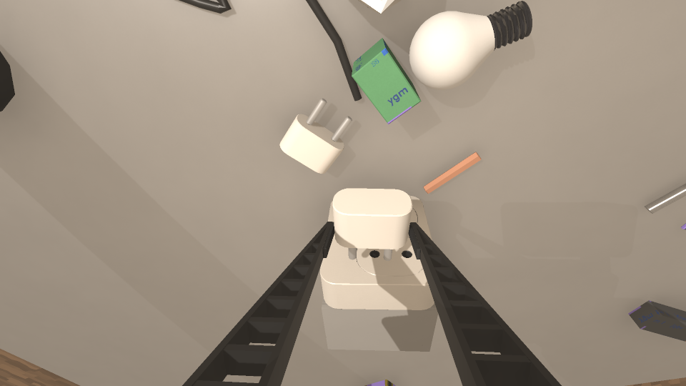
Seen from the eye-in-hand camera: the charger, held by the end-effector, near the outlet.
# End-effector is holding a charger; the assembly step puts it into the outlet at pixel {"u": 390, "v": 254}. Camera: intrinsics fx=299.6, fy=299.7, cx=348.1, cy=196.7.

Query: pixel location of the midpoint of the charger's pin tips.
(369, 257)
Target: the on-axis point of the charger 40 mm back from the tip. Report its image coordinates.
(372, 202)
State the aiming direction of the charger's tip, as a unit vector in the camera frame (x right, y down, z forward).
[0.02, 0.76, 0.65]
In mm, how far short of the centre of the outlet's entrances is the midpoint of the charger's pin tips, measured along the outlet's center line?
9.4 mm
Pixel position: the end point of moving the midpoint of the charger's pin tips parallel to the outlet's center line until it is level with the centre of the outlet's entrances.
(369, 269)
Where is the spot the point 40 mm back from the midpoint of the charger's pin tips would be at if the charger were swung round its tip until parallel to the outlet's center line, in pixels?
(369, 198)
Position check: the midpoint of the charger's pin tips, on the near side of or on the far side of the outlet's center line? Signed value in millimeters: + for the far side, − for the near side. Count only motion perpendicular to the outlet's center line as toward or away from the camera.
-12.5
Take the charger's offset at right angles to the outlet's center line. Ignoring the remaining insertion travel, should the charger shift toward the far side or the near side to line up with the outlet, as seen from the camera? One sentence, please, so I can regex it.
It should shift toward the far side.
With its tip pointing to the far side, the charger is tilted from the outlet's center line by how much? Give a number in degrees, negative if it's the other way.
+4.7
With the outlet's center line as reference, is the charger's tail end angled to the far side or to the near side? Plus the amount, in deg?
Near side, 4.7°
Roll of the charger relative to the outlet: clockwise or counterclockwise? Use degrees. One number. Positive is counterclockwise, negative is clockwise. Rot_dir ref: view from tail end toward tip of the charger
-0.9
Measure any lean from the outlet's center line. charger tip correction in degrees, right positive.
1.8
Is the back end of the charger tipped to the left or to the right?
right
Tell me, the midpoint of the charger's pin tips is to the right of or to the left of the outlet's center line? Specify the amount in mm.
Left, 11.7 mm
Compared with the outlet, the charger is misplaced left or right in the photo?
Left
